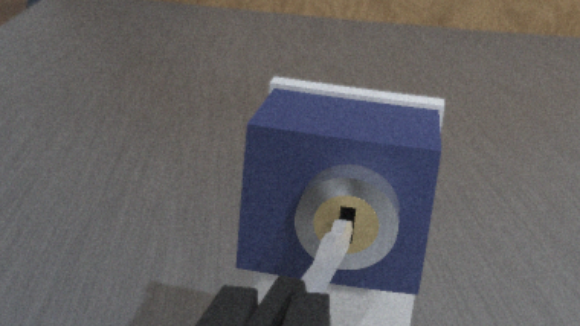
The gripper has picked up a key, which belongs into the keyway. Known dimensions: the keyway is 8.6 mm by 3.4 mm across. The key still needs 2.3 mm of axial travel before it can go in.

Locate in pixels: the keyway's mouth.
(346, 225)

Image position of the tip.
(346, 224)

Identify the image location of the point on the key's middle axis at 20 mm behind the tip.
(311, 283)

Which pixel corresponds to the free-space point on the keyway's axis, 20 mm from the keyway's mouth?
(335, 268)

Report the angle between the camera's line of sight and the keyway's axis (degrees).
25°

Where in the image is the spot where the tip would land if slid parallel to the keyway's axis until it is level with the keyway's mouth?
(347, 220)

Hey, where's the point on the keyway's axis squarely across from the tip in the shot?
(345, 229)

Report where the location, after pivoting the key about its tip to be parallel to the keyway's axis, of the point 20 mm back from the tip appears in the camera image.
(335, 268)

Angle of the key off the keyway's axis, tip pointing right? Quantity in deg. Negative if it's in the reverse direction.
11

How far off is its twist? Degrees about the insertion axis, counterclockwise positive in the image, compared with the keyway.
+6

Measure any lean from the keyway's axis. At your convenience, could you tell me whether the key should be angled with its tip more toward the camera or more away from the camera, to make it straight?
Away

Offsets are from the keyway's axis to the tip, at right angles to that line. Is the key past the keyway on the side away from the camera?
No

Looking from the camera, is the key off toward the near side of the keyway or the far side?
Near side
